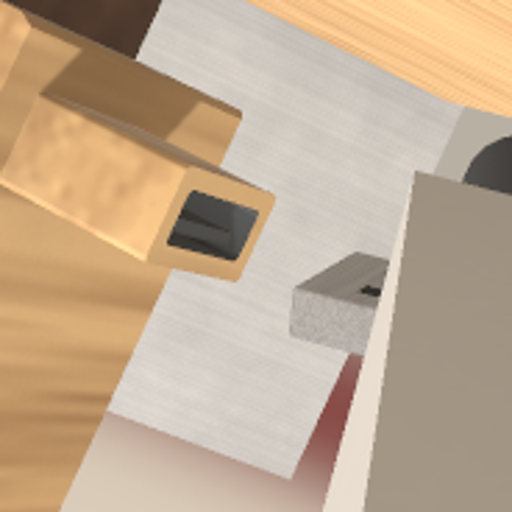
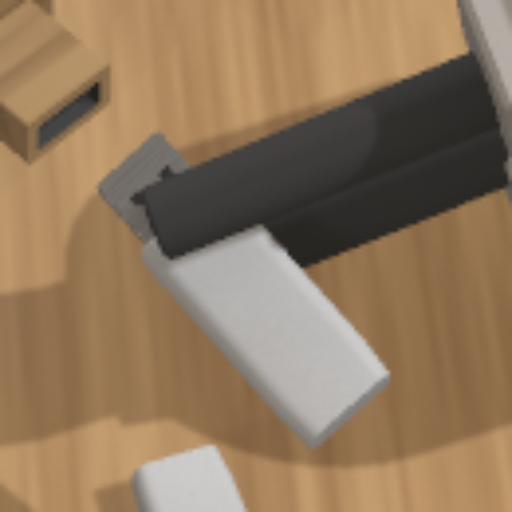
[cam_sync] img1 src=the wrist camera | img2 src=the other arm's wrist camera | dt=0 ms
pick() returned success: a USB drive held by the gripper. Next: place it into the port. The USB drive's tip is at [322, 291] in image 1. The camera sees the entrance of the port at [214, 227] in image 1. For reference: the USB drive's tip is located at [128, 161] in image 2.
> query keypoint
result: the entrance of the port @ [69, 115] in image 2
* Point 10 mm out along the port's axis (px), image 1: [304, 273]
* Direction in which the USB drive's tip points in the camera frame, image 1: [-0.93, -0.22, 0.29]
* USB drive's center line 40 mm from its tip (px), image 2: [309, 366]
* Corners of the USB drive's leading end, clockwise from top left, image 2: [95, 185], [158, 129], [161, 138], [99, 194]
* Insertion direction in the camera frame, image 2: [-0.69, -0.66, 0.29]
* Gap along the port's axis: 12.4 mm
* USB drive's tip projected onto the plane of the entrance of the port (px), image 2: [69, 112]
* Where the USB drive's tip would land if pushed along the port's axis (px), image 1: [211, 234]
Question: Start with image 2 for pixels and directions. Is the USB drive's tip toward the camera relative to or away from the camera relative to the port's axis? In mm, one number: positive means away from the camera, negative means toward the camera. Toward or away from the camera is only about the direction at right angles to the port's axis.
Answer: -0.5
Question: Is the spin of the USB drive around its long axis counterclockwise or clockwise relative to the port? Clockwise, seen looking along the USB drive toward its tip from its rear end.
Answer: Counterclockwise
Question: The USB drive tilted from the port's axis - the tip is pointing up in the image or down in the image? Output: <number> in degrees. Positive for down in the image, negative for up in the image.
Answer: -8
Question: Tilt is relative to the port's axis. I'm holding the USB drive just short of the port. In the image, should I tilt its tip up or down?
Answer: Down
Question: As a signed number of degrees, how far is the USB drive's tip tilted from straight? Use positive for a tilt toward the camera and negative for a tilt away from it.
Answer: +9°
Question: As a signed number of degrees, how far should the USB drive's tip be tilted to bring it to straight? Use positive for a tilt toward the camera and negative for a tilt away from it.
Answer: -9°
